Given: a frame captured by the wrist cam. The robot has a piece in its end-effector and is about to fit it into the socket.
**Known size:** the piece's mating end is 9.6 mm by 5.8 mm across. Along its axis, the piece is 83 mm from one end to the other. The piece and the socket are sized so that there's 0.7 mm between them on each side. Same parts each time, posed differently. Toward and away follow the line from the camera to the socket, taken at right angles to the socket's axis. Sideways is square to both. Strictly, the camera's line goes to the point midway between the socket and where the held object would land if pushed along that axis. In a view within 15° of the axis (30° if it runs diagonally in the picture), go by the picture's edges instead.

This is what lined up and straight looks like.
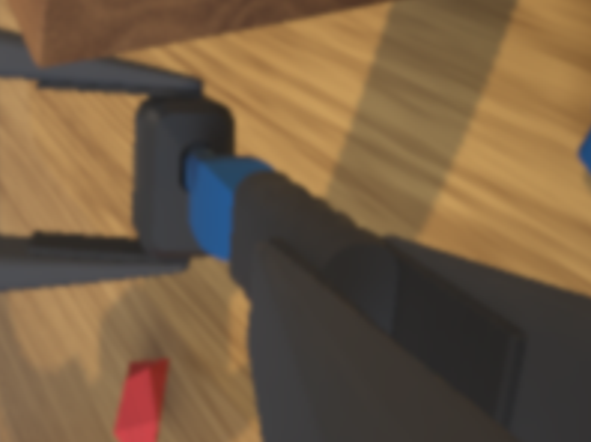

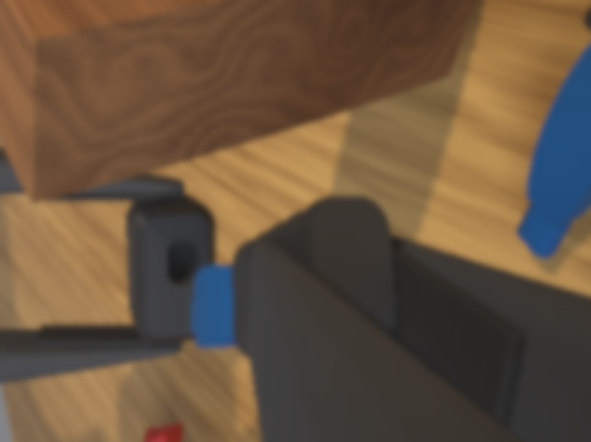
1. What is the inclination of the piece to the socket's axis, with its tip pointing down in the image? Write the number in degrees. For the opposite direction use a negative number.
19
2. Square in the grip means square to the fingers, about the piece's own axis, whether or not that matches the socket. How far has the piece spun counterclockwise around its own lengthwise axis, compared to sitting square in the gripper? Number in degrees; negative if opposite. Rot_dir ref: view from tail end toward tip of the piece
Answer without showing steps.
0
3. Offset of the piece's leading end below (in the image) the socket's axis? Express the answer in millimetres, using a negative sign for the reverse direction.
5
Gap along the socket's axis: 25 mm

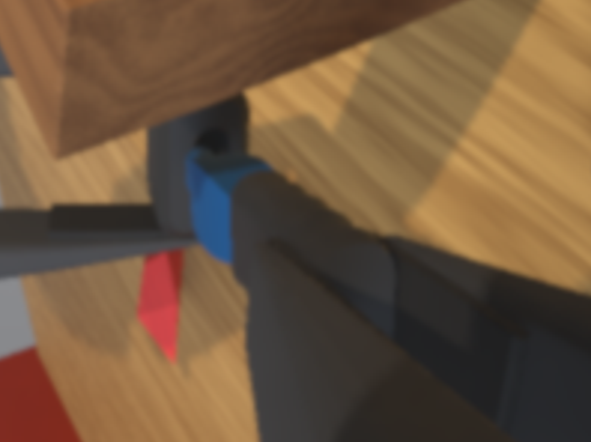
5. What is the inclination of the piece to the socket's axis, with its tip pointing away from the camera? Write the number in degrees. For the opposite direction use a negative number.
12
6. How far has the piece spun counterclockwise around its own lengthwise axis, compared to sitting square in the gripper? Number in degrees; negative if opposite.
5
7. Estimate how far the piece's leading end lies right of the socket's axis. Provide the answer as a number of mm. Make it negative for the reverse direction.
-4
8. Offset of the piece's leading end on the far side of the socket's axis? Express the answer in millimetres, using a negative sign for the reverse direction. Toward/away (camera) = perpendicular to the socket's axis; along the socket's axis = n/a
1
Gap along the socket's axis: 2 mm

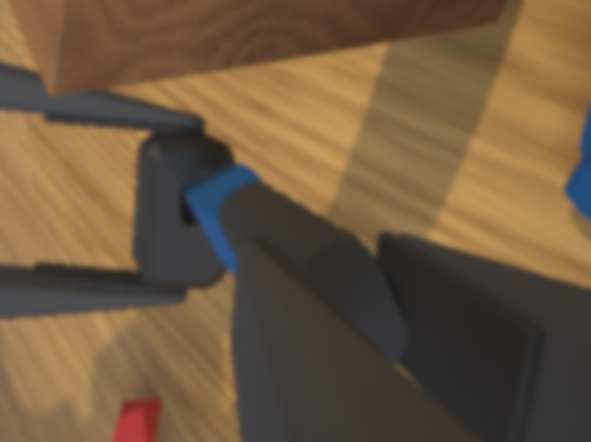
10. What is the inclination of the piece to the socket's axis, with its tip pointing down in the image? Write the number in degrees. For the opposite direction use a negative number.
0
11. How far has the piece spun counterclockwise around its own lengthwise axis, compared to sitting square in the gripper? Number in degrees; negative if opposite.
30
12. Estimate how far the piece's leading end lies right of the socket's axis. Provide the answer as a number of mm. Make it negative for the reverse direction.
0
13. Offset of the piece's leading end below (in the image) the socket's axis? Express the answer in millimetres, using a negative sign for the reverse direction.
-4
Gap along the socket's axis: 8 mm

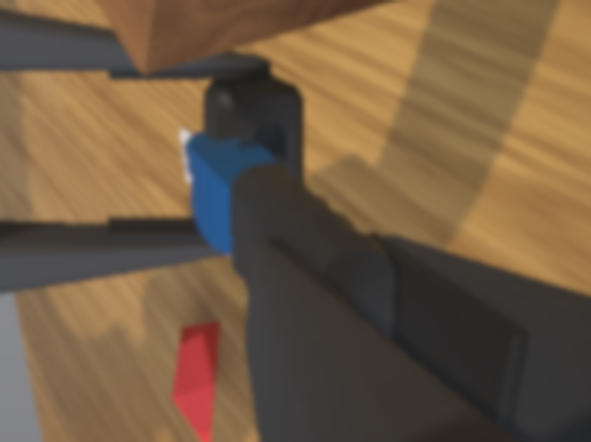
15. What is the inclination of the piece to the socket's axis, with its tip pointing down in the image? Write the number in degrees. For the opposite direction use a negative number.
0
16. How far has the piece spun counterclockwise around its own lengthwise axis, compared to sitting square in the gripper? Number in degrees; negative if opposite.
6
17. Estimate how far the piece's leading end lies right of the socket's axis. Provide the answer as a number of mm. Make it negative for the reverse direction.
-16
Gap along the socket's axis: 5 mm
